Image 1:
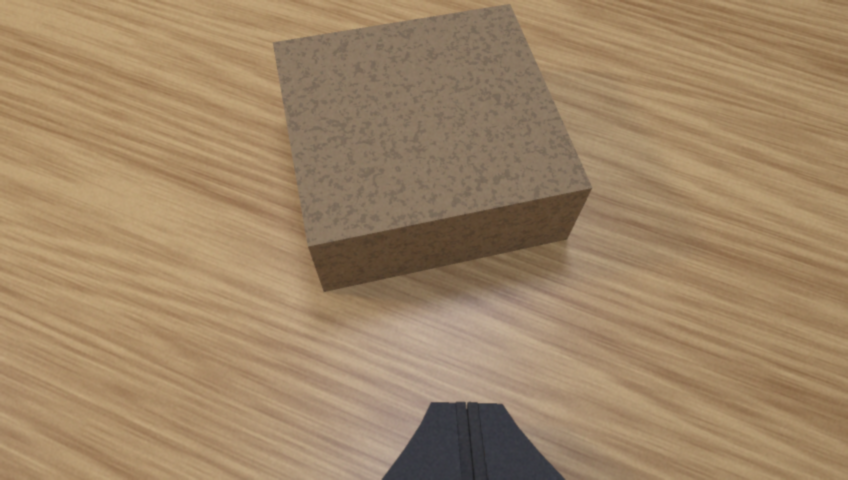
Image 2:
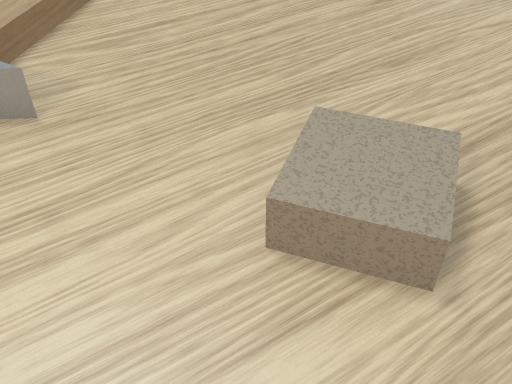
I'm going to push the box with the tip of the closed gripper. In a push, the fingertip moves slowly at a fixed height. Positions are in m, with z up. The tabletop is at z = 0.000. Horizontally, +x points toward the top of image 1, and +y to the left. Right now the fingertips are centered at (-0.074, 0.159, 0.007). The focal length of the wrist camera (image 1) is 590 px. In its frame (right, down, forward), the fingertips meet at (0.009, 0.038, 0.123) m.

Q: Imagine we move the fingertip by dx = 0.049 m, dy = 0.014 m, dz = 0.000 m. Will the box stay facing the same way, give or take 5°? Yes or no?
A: No

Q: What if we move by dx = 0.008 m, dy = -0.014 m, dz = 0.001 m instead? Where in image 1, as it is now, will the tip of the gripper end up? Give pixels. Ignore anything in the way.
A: (529, 381)
